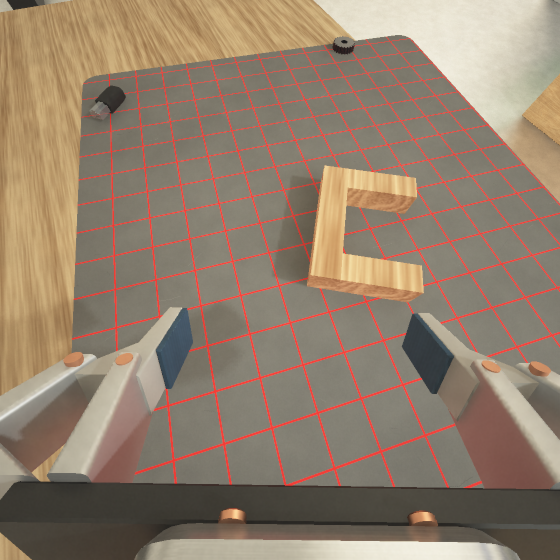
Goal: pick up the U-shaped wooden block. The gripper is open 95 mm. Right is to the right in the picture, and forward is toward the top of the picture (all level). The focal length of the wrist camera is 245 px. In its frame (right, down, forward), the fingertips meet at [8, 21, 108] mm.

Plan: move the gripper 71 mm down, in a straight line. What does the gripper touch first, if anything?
The table
